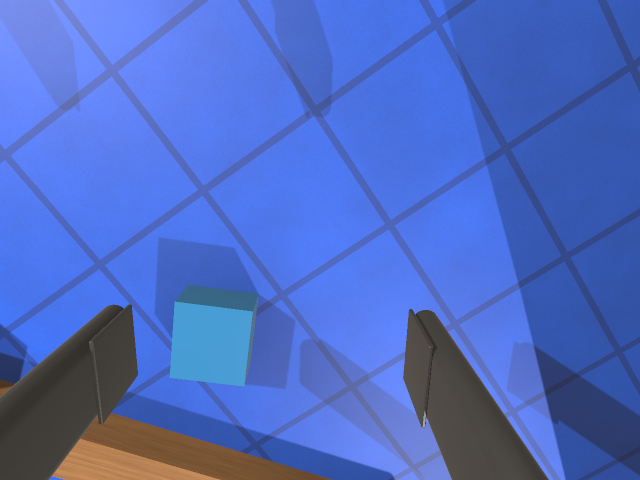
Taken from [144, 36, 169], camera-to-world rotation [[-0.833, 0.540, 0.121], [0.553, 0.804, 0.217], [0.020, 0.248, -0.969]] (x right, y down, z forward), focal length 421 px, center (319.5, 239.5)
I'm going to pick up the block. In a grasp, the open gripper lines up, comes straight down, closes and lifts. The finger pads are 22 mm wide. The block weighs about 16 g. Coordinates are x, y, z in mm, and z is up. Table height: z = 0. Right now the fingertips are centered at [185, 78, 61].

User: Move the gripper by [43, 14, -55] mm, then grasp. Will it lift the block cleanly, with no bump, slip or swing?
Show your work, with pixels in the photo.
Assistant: Open fingertips: [130, 355] and [308, 357]
Their height above the table: 6 mm
Way in: clear.
The fingers overlap it by 13 mm from their tips.
Width at the pads: 30 mm
Once gripped, the pads press on it head-on.
Weight: about 16 g
Center of mass: [215, 334], 11 mm horizontally from the middle of where it's gripped
The pads can hold that.
Answer: Yes.

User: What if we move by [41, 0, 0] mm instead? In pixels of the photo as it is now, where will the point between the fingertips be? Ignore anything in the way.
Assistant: [158, 412]

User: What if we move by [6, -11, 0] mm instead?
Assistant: [230, 324]
